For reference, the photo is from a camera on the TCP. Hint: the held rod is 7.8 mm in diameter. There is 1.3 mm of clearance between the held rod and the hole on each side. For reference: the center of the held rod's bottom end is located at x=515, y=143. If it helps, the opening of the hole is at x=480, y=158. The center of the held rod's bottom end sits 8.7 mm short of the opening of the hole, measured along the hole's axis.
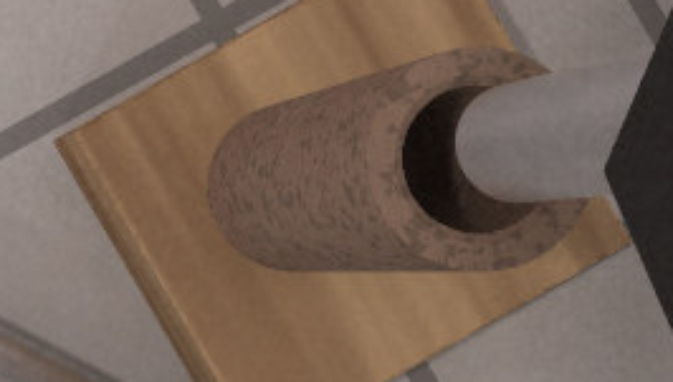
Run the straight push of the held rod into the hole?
Yes. It's lined up and straight, so guide it straight in.
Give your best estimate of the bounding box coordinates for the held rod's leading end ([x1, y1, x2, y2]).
[455, 83, 576, 202]
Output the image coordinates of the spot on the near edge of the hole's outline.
x=406, y=170
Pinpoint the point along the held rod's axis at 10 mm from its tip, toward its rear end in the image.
x=580, y=132
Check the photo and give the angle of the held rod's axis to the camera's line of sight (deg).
21°
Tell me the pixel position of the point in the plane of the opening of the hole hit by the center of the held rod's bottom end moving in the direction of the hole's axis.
x=467, y=151
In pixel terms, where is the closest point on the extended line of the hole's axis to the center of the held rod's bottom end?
x=530, y=151
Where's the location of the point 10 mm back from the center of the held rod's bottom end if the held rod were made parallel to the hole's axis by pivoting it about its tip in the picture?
x=579, y=132
